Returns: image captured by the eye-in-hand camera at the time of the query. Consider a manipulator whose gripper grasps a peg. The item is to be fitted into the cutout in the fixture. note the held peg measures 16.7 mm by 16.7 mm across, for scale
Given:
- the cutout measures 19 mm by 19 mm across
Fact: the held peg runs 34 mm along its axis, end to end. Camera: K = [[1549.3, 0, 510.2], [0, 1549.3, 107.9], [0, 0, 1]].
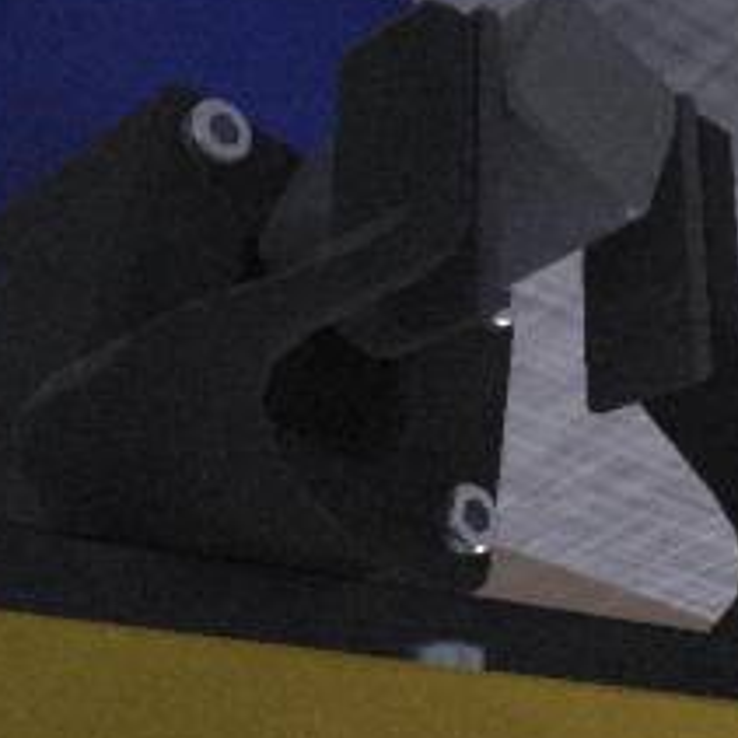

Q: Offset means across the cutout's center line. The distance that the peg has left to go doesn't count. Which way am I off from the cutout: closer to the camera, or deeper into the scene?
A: Deeper into the scene.
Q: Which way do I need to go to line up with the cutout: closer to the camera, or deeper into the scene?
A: Closer to the camera.
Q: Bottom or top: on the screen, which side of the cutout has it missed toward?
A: top
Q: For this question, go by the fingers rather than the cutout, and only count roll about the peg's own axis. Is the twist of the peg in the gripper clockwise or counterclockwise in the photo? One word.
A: clockwise
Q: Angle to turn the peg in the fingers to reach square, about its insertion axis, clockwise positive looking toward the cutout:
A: -27°
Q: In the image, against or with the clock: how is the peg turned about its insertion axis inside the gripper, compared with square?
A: with the clock
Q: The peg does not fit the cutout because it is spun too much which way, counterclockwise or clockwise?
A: clockwise
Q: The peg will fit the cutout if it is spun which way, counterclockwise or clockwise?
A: counterclockwise
